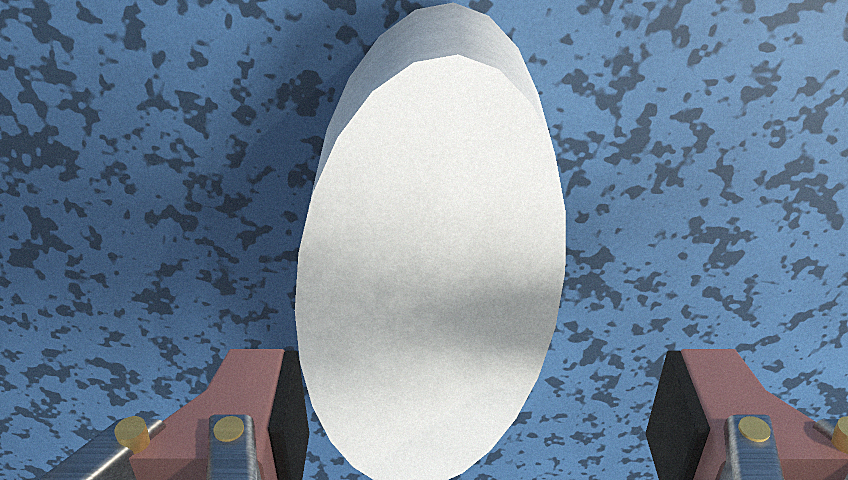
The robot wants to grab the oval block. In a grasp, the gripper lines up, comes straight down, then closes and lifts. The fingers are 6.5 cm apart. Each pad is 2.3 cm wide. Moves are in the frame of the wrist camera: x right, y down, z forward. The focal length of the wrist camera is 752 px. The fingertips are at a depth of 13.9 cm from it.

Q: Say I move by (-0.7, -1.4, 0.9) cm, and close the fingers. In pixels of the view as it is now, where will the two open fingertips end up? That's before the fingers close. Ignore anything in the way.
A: (277, 313) and (607, 313)

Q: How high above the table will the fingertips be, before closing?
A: 2.7 cm

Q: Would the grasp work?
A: No
